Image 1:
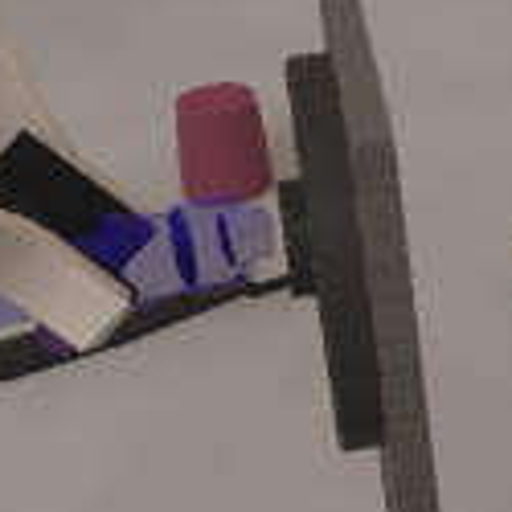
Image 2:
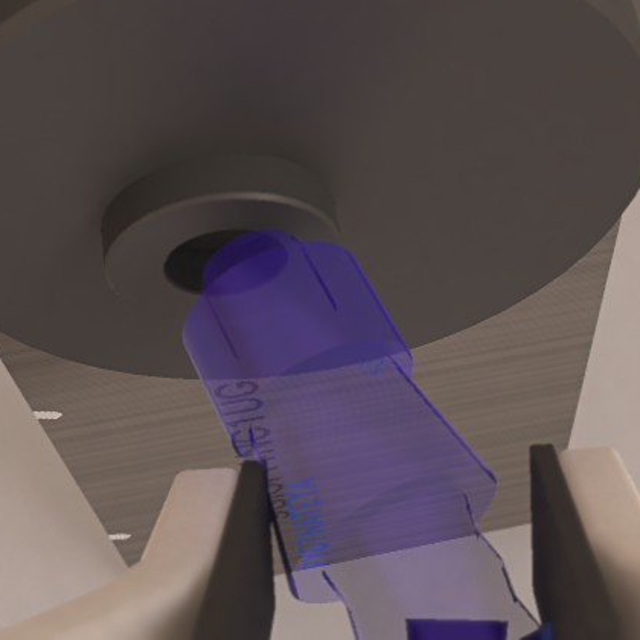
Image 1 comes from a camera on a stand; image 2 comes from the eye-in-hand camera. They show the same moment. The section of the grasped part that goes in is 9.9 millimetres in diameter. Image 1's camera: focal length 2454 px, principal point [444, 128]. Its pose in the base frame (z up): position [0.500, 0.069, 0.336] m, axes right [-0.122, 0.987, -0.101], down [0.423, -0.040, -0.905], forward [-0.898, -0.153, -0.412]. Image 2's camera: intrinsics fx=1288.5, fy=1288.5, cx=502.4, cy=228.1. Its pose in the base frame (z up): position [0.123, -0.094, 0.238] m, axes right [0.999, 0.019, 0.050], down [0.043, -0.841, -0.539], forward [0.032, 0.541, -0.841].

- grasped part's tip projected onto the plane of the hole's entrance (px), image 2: [246, 239]
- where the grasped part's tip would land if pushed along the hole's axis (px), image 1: [282, 228]
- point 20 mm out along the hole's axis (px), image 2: [251, 456]
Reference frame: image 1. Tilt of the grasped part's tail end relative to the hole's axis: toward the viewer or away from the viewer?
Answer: toward
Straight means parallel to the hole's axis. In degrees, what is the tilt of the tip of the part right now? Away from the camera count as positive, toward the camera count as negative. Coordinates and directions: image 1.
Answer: +16°
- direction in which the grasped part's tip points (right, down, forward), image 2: [-0.49, -0.72, 0.49]
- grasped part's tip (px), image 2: [249, 261]
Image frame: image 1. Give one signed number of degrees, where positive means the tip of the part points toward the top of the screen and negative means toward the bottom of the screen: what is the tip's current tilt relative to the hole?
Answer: 4
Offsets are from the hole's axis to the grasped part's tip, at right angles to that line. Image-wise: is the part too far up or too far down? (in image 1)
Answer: Too far up
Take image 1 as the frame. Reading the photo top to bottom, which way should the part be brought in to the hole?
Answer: Toward the bottom
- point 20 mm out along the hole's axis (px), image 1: [177, 255]
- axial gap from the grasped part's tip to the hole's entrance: 2.5 mm
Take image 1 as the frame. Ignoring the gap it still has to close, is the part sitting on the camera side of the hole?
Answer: Yes
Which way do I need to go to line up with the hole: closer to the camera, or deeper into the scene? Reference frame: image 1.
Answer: Deeper into the scene.
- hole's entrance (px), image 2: [226, 263]
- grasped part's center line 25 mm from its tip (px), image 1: [138, 259]
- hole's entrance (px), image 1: [283, 240]
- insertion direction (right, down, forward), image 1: [0.99, -0.14, 0.07]
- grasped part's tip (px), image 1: [268, 230]
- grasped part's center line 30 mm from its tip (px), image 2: [394, 534]
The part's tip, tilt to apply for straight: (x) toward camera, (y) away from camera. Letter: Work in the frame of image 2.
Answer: x
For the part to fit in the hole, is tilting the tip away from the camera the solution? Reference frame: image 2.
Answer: No
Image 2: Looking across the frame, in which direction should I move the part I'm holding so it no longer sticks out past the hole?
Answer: To the left.
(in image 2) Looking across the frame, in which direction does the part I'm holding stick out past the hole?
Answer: To the right.
